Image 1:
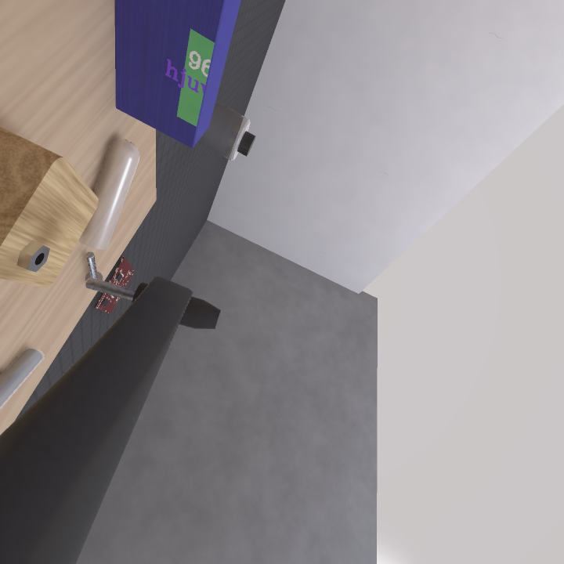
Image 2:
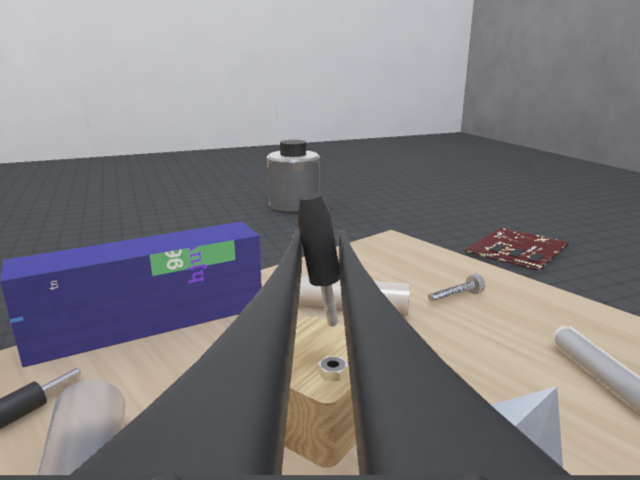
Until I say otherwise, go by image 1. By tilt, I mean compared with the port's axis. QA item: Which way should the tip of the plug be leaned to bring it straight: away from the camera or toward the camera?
The tip should be leaned 6° toward the camera.
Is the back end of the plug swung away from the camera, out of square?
No
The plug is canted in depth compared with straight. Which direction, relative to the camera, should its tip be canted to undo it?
Toward the camera
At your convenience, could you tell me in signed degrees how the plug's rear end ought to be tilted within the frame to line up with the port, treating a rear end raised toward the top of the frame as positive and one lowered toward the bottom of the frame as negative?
-7°
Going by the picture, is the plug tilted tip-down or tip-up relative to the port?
tip-down
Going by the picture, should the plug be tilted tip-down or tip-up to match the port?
tip-up
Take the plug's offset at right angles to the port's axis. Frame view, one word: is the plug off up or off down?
down
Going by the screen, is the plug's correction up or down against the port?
The correction is up on the screen.
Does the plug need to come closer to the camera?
No.
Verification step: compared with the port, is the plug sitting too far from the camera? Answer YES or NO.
NO
